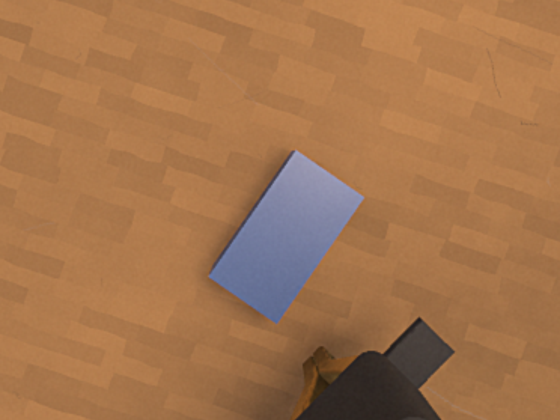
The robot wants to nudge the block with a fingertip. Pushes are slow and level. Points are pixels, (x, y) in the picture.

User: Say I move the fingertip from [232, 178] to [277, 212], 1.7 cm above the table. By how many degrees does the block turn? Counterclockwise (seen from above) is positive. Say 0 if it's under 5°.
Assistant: -11
